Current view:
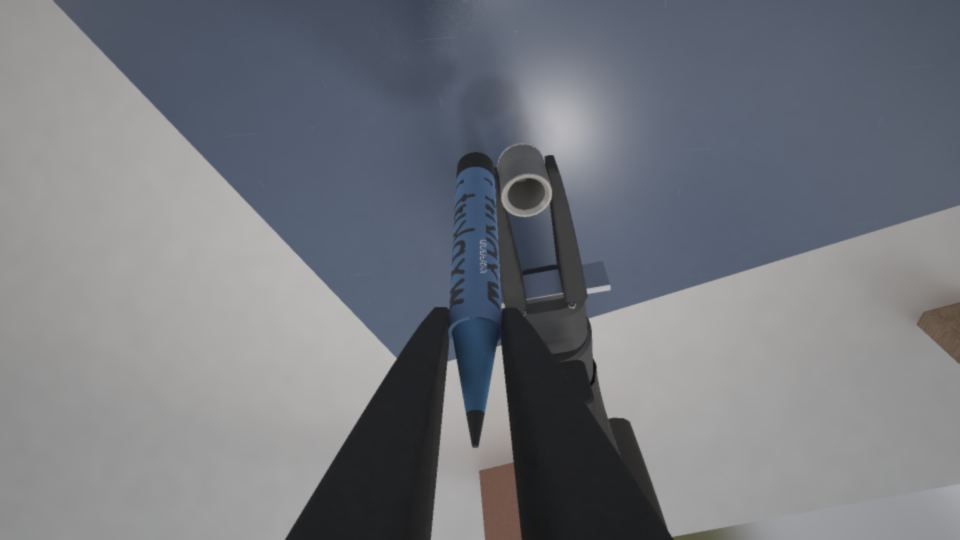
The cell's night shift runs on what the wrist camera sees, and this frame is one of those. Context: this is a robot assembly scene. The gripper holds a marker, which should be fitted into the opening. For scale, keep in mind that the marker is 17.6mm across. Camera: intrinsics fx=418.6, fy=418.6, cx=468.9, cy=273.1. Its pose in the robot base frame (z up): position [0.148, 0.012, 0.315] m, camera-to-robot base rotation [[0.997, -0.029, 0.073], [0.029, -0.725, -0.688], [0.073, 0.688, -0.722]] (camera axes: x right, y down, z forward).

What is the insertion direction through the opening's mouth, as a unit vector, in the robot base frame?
[0.07, 0.01, -1.00]

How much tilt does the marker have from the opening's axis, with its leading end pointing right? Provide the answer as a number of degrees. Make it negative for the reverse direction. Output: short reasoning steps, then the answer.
Leading end at (475, 167)
50 mm back along its center line: (475, 238)
If it were straight, that would be at (477, 233)
The difference has a component of 3.4 px left
At about 2.55 px/mm, that's 3.4 / 2.55 = 1.3 mm
Its back end leans asin(1.3 / 50) = 1° that way, so its leading end points right
Answer: +1

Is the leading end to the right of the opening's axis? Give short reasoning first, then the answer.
Leading end at (475, 167), opening at (526, 196)
Gap along the axis ≈ 0.6 mm
Pushed straight in, it lands at (475, 166)
Its miss has a component of 47.3 px left
Scale that way ≈ 2.06 px/mm
Offset = 47.3 / 2.06 = 23.0 mm
Answer: no

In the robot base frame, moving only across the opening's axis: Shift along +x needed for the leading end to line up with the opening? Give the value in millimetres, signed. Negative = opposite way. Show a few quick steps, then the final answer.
Move right ≈ 23.0 mm, along [0.98, 0.18, 0.07]
Move to the far side ≈ 20.6 mm, along [0.18, -0.98, 0.01]
x: 23.0 × 0.98 + 20.6 × 0.18 = 26.2 mm
Answer: +26.2

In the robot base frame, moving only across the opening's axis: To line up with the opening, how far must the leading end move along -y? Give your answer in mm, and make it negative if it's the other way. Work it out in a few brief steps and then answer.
Move right ≈ 23.0 mm, along [0.98, 0.18, 0.07]
Move to the far side ≈ 20.6 mm, along [0.18, -0.98, 0.01]
y: 23.0 × 0.18 + 20.6 × -0.98 = -16.0 mm
Answer: +16.0

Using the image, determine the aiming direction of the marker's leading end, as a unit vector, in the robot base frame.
[0.08, 0.06, -0.99]

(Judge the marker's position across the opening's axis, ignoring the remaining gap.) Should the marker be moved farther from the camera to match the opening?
Yes

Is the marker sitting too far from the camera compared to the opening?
No

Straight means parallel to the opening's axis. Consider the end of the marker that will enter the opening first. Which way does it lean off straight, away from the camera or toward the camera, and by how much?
Toward the camera, 3°

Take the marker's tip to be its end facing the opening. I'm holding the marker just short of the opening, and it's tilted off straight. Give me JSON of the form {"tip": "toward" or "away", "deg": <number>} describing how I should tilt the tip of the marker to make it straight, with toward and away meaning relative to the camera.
{"tip": "away", "deg": 3}

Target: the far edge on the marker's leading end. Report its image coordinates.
(477, 181)

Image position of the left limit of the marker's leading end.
(459, 169)

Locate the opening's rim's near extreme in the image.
(525, 180)

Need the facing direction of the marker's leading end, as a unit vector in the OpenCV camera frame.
[0.01, -0.73, 0.68]
